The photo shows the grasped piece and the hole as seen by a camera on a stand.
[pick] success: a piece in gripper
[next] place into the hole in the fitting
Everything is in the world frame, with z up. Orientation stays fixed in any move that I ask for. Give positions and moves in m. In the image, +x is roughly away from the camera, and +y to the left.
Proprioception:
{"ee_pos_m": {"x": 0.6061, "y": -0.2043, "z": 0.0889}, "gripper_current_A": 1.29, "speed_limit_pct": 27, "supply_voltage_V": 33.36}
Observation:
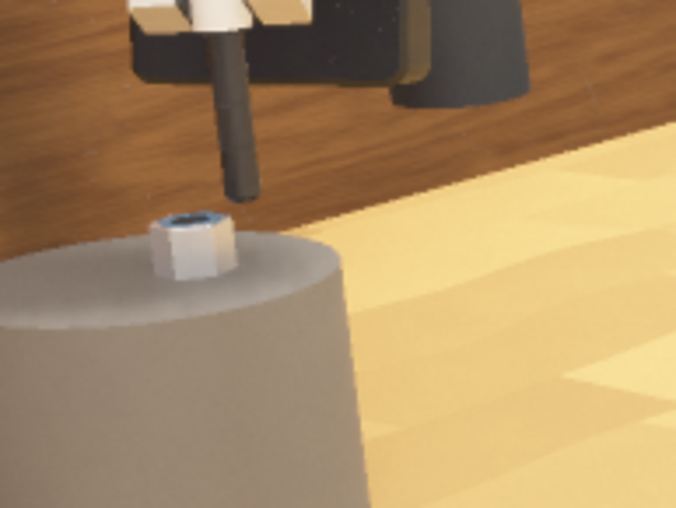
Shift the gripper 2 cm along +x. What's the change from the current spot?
{"x": 0.0200, "y": 0.0000, "z": 0.0000}
